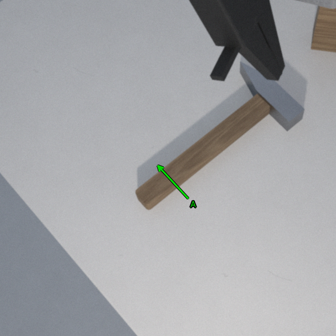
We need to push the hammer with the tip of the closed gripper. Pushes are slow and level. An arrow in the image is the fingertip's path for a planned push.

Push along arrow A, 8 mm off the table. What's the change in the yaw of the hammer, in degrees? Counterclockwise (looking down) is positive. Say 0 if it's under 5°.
-18
